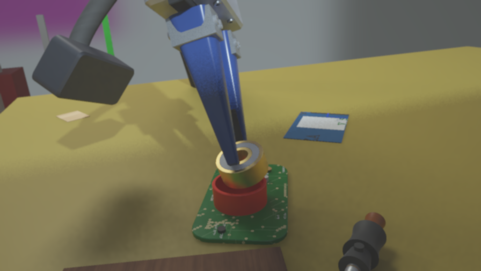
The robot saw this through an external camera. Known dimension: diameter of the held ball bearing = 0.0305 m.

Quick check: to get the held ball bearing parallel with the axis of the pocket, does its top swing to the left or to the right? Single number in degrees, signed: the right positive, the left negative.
14
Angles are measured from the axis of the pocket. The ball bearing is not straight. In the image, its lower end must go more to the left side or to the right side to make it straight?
left
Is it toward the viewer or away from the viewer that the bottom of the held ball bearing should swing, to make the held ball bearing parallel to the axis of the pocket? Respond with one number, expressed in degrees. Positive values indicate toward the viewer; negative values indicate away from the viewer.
14
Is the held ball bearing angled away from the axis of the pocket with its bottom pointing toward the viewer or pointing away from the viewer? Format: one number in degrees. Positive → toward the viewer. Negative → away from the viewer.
-14
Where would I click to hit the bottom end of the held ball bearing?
(245, 171)
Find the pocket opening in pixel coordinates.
(239, 181)
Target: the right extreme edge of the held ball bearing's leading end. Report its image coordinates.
(268, 165)
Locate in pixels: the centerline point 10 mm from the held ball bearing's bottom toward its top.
(240, 159)
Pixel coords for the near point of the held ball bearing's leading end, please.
(247, 187)
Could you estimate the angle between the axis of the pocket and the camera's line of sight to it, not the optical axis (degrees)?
62°
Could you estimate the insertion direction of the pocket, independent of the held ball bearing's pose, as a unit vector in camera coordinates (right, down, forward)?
[0.05, 0.94, 0.35]
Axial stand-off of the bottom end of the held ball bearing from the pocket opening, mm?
6.9 mm
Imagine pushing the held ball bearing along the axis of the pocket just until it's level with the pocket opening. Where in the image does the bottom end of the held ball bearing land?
(245, 180)
